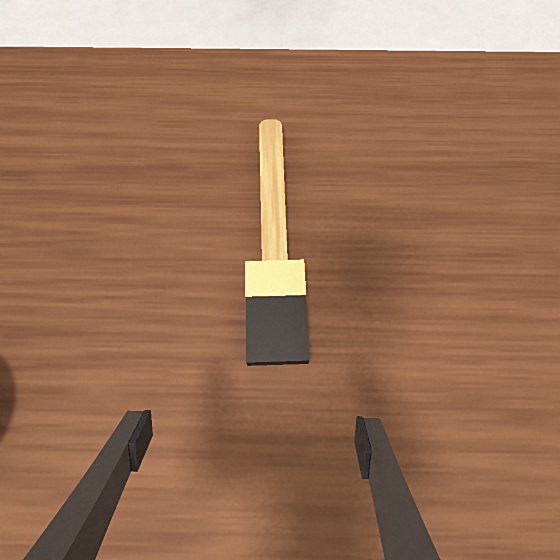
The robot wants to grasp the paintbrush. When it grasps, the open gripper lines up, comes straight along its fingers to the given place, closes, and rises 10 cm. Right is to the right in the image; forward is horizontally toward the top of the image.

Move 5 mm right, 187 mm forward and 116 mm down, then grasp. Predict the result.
It's held firmly, and lifts cleanly.
